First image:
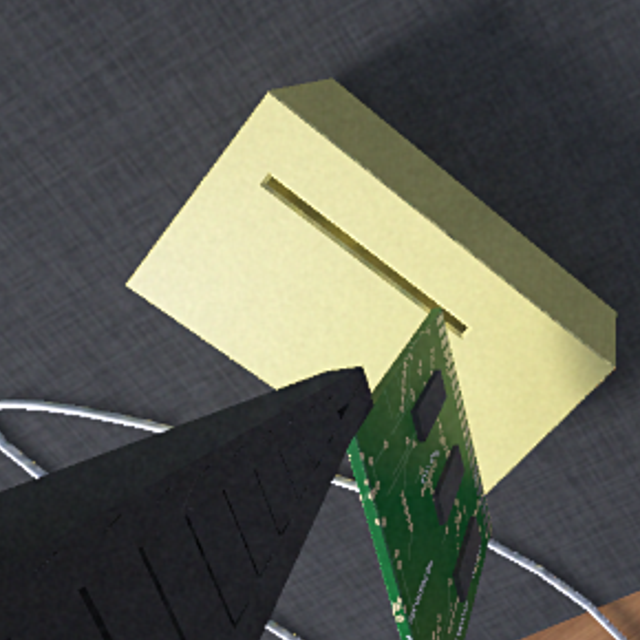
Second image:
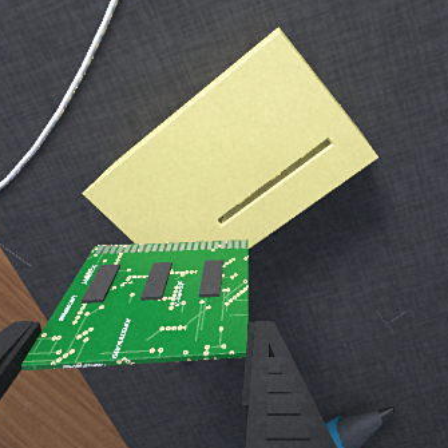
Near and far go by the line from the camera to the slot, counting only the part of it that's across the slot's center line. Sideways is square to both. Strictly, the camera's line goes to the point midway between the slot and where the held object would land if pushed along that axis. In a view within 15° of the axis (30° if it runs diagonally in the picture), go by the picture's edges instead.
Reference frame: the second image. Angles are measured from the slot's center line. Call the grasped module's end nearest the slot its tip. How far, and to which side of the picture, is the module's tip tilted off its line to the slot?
4° to the left
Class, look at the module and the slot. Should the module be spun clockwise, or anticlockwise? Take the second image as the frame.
anticlockwise
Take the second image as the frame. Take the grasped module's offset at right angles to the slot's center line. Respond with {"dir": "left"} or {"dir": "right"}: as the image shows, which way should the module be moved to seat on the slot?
{"dir": "right"}
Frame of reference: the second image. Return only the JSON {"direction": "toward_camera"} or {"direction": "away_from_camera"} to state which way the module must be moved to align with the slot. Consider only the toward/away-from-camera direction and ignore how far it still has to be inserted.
{"direction": "toward_camera"}
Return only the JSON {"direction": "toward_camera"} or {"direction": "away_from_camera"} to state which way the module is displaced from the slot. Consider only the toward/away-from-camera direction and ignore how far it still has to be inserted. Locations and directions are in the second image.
{"direction": "away_from_camera"}
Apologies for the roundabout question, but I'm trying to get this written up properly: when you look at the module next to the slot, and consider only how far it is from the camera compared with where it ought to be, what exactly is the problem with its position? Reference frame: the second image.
It's too far from the camera
